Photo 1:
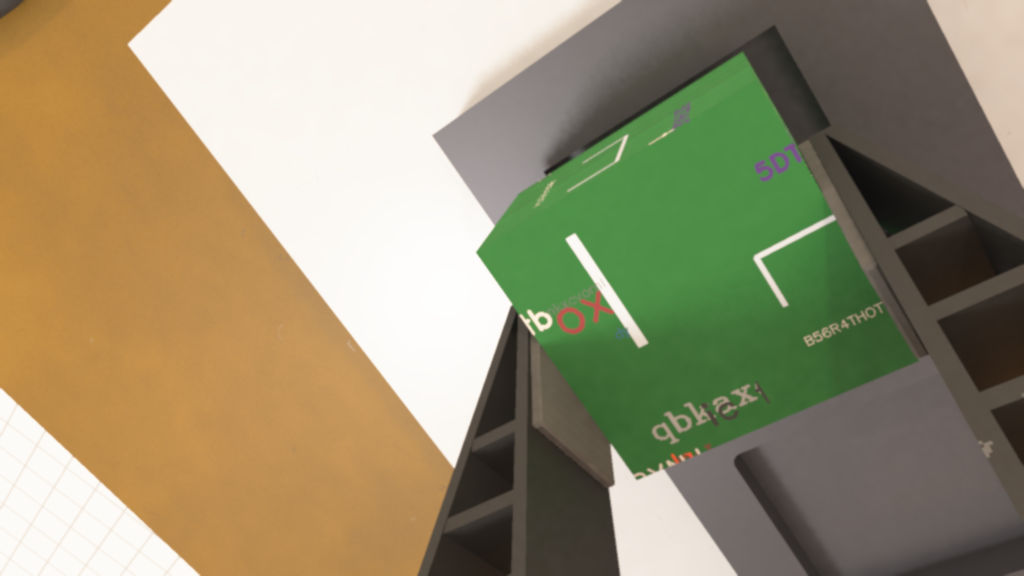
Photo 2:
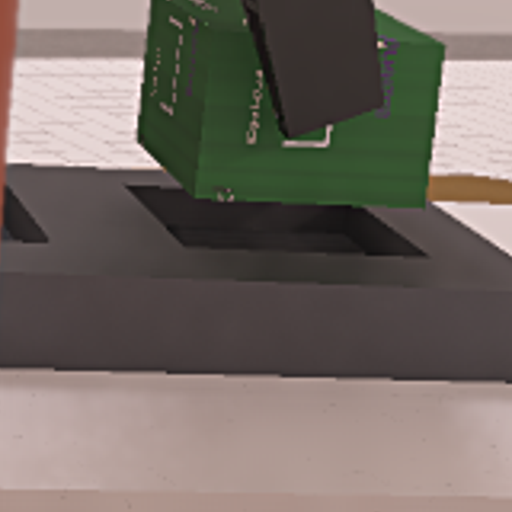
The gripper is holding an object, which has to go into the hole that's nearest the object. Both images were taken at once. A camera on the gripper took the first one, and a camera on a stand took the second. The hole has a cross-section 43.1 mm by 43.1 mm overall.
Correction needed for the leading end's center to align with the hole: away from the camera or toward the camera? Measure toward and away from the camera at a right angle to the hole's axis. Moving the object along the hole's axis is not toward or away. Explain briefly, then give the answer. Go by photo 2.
Photo 2: leading end at [274, 173], hole at [271, 219]
Photo 1: leading end at [690, 233], hole at [718, 212]
Let g be the gap along the axis, d the offset away from photo 2's camera, and s the offset to the right in photo 2
s ≈ -0.3 mm
In photo 2 it looks 8.1 mm out along the axis: 0.97 g + 0.23 d = 8.1
In photo 1 it looks -4.4 mm across the axis (right is positive): -0.99 d - 0.14 s = -4.4
Solving: g = 7.3 mm, d = 4.5 mm
Final answer: Toward
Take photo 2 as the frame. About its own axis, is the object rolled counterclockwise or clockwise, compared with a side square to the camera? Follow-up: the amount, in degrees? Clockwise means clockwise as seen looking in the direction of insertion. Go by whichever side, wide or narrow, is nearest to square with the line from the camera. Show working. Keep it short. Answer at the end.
Across its leading end, its midline runs from [163, 168] to [383, 178]
Square to the camera, that would run from [160, 159] to [390, 188]
So it's rolled about 19° counterclockwise
Final answer: Counterclockwise, 19°
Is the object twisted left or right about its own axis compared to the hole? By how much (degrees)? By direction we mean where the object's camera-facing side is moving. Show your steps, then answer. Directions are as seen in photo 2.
Across its leading end, its midline runs from [163, 168] to [383, 178]
Matched to the hole, that would run from [163, 168] to [383, 178]
So it's rolled about 0°
Final answer: 0°
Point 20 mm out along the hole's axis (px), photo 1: [720, 254]
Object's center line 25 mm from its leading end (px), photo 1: [689, 294]
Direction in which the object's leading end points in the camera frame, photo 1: [0.21, -0.39, 0.90]
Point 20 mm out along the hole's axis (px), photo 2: [284, 107]
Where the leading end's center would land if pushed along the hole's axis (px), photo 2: [270, 213]
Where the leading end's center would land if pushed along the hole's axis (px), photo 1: [691, 219]
